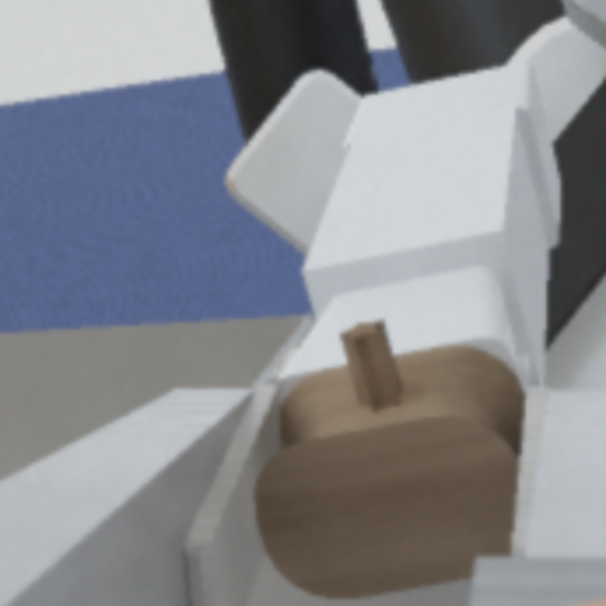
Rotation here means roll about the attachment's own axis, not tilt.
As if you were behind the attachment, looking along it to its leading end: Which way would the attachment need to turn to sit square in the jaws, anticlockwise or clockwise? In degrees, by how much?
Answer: 11.8° clockwise
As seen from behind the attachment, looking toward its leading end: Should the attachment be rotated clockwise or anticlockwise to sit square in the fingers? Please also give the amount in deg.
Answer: 11.8° clockwise
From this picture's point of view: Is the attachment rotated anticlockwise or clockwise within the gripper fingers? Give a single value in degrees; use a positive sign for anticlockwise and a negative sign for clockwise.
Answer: 11.8
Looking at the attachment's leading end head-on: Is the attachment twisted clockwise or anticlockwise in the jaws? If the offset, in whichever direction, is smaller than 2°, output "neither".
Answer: Clockwise
